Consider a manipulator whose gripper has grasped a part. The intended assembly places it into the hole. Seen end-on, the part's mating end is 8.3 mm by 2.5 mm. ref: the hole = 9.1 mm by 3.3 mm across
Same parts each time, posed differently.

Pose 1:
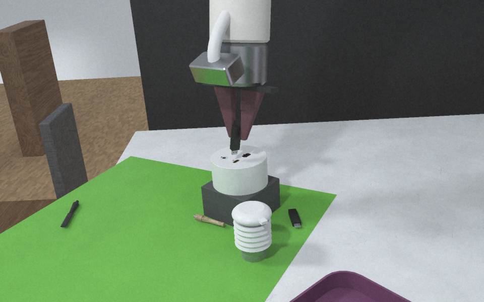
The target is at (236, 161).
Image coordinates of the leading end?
(234, 154)
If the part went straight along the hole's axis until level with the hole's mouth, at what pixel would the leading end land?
(234, 161)
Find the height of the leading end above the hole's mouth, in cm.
1.0 cm

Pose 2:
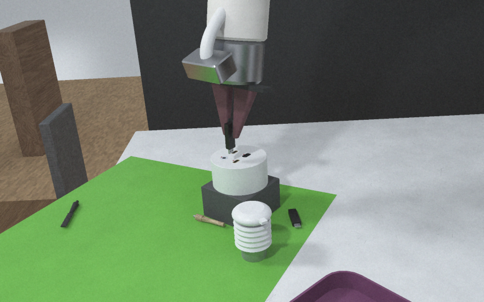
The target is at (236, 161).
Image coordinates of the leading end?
(231, 152)
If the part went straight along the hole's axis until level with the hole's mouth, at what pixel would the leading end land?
(231, 162)
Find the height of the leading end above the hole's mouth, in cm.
1.3 cm

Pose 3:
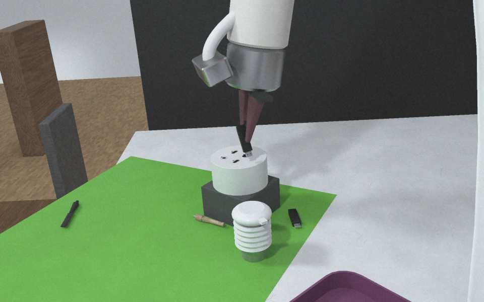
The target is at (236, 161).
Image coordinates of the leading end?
(249, 156)
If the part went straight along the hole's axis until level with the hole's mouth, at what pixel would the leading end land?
(249, 163)
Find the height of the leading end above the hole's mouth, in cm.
0.9 cm

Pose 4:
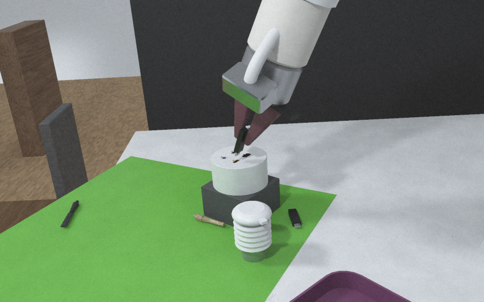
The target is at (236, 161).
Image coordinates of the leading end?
(236, 154)
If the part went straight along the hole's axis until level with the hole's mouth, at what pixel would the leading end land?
(237, 161)
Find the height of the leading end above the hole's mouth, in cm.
1.0 cm

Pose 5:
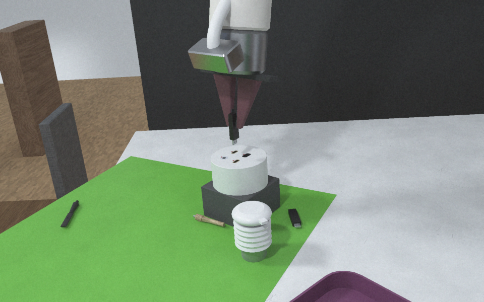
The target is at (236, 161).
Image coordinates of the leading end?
(234, 143)
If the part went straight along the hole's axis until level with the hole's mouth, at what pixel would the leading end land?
(236, 161)
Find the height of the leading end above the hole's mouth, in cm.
2.5 cm
